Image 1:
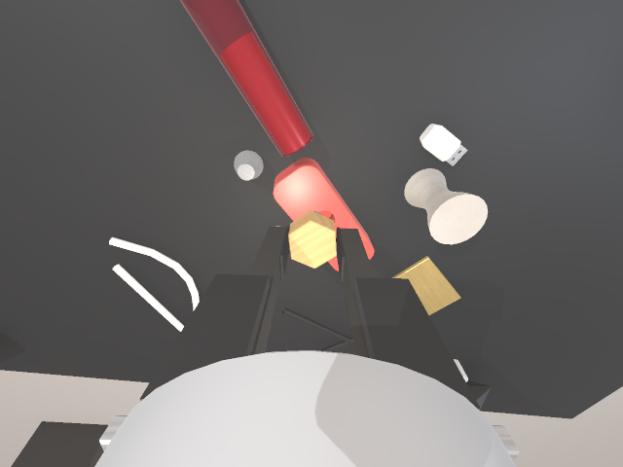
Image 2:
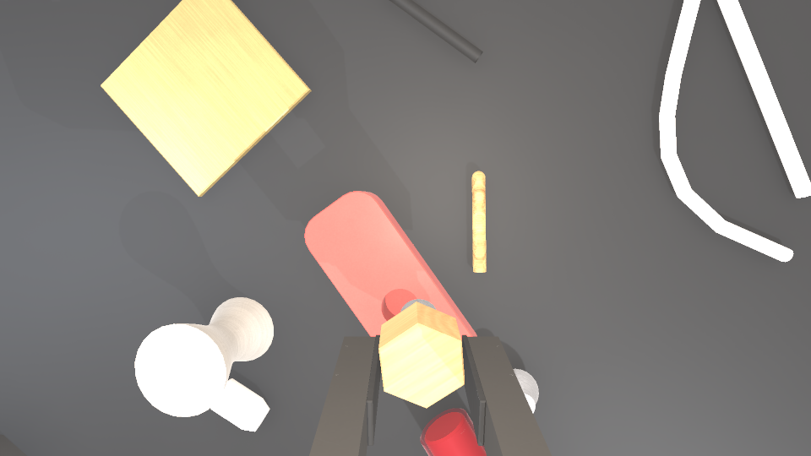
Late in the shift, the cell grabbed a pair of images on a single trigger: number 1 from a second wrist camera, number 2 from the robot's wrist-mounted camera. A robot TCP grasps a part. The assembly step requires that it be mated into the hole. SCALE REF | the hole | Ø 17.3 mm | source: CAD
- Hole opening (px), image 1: (323, 220)
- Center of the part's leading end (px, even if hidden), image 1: (313, 220)
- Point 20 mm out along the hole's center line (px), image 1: (326, 234)
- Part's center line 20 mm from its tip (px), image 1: (313, 231)
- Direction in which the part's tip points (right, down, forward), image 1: [0.01, -0.40, 0.92]
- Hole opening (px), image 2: (400, 307)
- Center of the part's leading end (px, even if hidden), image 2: (418, 315)
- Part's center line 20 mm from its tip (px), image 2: (420, 336)
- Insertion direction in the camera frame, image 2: [0.08, -0.07, 0.99]
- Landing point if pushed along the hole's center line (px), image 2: (419, 312)
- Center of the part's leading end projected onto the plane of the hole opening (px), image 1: (313, 218)
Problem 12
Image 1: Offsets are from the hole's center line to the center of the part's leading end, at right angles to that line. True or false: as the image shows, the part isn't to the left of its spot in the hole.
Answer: False
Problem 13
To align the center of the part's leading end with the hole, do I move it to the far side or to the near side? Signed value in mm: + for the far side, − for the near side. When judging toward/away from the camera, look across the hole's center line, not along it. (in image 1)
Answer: 3.6
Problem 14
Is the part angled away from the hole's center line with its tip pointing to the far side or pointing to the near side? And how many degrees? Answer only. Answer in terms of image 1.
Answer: Far side, 9 deg
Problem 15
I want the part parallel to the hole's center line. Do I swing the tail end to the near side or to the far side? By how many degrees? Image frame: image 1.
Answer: Far side, 9 deg
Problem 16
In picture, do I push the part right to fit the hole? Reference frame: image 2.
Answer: No
